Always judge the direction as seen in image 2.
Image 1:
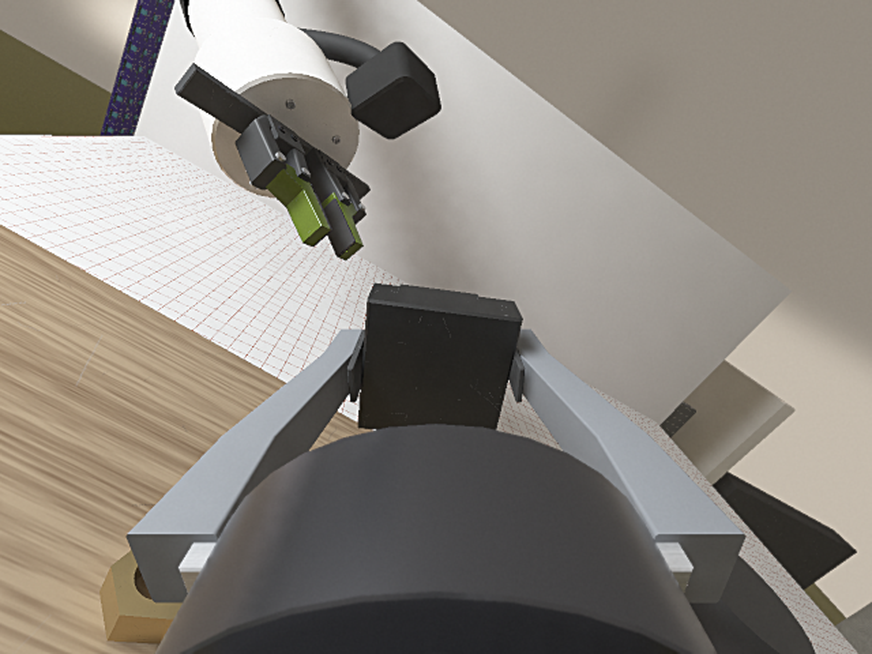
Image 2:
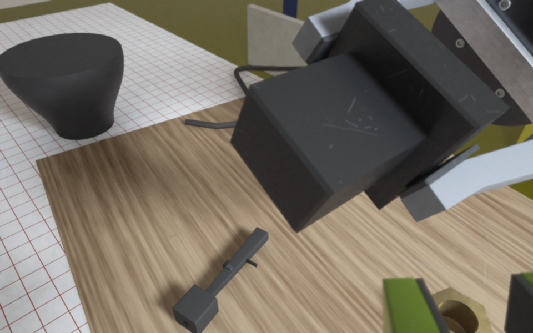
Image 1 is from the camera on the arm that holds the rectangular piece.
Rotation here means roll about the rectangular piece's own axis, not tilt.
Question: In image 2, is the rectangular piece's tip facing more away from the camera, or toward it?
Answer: Toward
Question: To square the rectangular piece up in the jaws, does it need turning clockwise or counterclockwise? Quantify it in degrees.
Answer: Clockwise, 8°
